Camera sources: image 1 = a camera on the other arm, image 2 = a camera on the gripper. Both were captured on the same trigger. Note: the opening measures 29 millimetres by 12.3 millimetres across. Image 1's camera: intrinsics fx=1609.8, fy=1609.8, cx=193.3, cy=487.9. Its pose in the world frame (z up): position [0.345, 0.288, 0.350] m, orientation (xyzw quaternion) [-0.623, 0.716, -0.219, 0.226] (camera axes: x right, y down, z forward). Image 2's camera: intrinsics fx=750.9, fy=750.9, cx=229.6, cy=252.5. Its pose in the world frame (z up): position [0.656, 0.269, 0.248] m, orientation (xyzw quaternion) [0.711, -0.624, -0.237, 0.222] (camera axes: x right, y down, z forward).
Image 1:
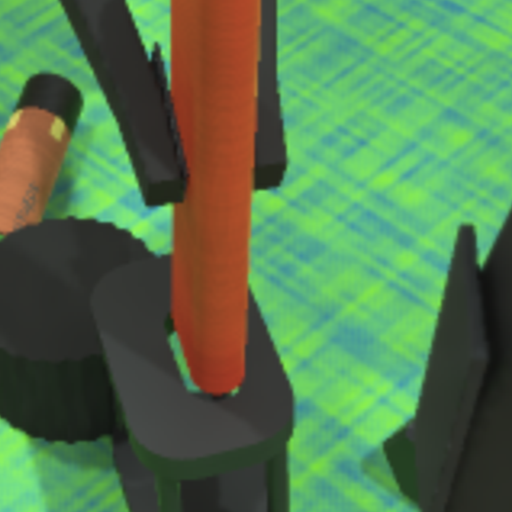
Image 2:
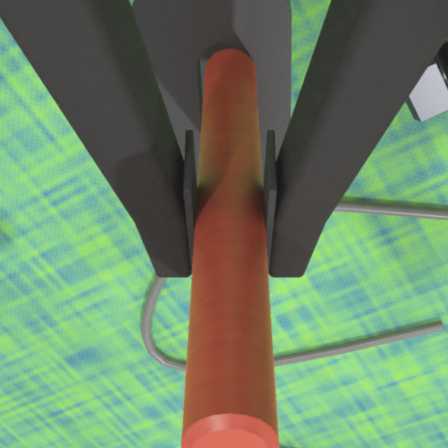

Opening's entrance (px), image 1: (202, 350)
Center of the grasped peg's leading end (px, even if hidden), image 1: (207, 349)
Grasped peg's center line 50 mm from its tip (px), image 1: (211, 171)
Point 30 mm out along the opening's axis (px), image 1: (195, 251)
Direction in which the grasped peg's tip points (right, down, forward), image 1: [-0.01, 0.61, 0.79]
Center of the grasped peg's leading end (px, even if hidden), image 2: (230, 104)
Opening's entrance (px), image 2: (225, 102)
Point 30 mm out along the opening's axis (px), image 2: (216, 170)
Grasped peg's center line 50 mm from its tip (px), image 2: (230, 230)
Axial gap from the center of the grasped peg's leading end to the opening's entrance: 0.4 mm
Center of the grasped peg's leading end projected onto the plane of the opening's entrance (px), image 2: (230, 103)
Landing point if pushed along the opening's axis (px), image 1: (207, 350)
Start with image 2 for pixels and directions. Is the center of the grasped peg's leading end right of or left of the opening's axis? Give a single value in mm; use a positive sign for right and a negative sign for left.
1.1
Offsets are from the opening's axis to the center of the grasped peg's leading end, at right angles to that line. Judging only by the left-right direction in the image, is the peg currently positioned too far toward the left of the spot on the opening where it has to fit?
No
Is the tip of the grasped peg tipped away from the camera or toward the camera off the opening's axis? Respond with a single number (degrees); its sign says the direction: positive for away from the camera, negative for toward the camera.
1
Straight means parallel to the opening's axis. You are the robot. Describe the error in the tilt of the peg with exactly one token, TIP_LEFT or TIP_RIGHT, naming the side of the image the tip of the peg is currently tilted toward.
TIP_LEFT
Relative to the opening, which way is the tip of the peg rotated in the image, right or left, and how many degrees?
Left, 3 degrees
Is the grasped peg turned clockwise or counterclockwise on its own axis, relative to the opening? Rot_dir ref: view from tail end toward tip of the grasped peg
Clockwise
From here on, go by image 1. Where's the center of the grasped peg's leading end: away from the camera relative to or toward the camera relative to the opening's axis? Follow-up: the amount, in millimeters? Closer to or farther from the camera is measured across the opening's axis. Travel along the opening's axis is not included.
0.0 mm
